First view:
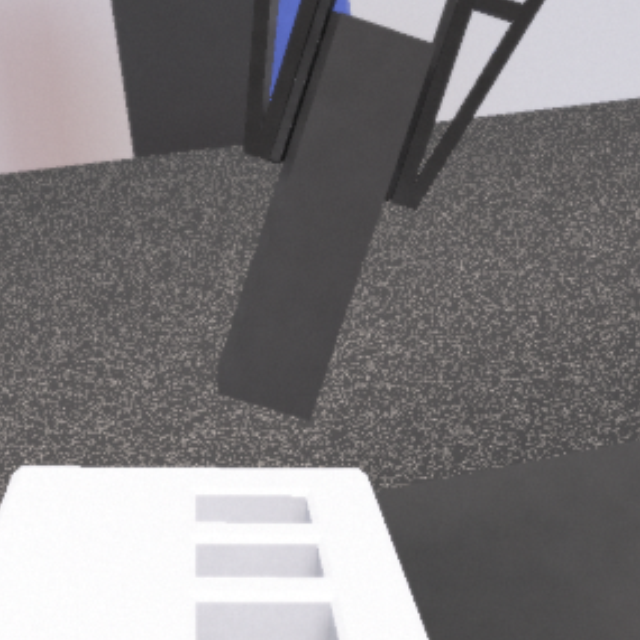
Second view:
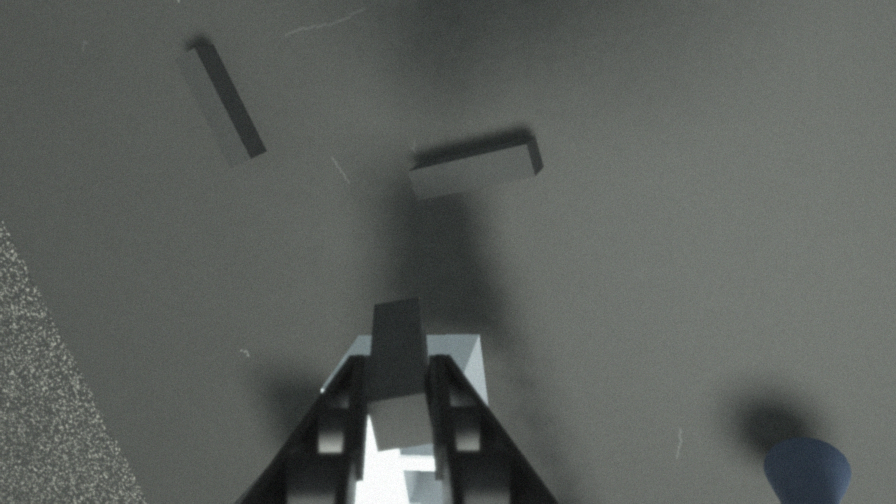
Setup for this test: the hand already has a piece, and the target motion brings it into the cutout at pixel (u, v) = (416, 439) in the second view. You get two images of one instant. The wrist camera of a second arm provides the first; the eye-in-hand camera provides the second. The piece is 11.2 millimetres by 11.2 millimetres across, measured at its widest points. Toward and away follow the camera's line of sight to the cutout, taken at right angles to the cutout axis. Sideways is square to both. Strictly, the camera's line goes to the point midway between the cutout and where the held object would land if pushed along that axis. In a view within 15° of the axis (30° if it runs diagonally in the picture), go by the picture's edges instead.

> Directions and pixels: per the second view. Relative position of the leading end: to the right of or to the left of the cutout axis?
left

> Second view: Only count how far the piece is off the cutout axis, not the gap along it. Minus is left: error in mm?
-17.6 mm

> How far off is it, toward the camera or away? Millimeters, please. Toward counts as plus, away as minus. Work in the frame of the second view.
+32.5 mm

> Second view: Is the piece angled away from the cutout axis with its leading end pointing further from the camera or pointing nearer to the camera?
further

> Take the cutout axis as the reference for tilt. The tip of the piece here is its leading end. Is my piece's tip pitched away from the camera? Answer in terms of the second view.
Yes.

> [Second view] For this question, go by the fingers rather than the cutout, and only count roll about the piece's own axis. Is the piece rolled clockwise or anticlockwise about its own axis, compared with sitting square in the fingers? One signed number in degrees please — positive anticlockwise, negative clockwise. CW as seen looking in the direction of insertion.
10.4

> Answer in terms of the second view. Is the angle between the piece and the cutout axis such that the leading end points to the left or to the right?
left

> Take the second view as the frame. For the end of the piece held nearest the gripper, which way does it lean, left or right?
right

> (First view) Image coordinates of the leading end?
[261, 396]

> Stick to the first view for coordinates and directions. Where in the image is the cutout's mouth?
[252, 504]

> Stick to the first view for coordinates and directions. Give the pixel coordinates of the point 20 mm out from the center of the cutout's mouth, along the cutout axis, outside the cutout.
[256, 306]

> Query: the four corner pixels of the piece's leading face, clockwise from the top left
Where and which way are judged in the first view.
[215, 373], [301, 398], [310, 420], [219, 393]

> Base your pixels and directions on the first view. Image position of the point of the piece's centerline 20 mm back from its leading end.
[313, 238]

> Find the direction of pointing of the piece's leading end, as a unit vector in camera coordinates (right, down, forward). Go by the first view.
[-0.31, 0.92, 0.23]

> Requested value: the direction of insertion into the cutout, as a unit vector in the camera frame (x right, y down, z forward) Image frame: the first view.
[-0.02, 0.96, 0.26]

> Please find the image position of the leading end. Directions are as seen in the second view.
[400, 320]

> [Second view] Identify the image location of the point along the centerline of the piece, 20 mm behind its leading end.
[400, 359]

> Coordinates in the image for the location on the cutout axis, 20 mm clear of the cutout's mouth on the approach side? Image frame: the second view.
[394, 488]

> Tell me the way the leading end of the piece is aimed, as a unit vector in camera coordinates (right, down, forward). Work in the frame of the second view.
[-0.06, -0.34, 0.94]

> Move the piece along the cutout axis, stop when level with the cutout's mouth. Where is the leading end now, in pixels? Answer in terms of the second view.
[403, 315]

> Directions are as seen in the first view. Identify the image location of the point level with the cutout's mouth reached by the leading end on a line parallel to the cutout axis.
[261, 419]

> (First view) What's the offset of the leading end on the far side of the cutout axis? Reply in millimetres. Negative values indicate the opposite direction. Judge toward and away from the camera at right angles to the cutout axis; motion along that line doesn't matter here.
36.9

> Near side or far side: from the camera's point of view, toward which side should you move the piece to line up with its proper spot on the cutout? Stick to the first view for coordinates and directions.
Near side

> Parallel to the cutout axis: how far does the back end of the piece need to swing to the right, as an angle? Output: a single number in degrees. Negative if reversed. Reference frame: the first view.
-16.6
